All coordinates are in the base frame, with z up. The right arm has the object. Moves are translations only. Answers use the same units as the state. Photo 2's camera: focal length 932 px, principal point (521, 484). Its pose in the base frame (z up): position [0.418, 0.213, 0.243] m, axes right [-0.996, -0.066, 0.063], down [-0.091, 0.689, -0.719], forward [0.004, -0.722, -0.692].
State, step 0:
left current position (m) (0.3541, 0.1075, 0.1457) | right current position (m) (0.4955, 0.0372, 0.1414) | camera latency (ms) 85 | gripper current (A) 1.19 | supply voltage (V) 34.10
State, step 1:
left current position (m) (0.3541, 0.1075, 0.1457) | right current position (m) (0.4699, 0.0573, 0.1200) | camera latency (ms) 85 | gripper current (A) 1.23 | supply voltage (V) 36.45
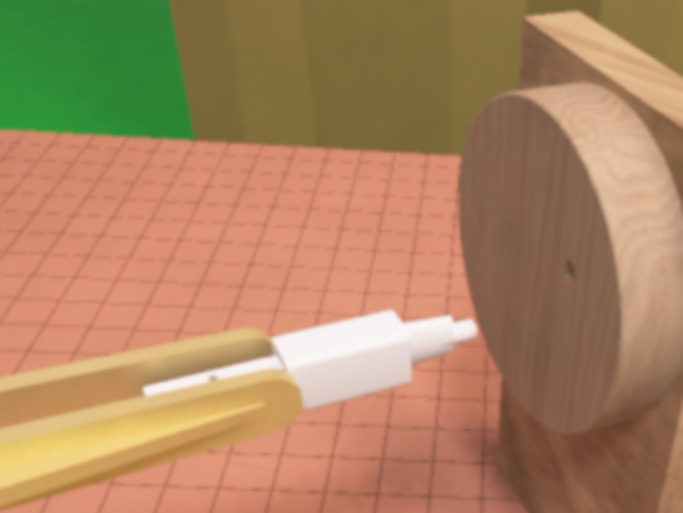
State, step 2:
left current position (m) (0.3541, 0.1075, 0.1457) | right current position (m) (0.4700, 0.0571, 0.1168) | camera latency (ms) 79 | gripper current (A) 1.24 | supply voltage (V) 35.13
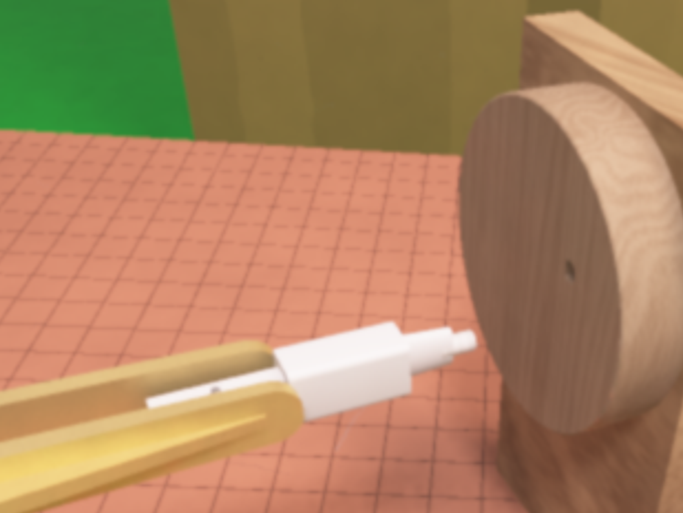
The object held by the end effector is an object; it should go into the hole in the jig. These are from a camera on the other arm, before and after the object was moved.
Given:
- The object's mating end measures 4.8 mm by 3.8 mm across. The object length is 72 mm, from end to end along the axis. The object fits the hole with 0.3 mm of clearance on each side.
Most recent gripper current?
1.24 A
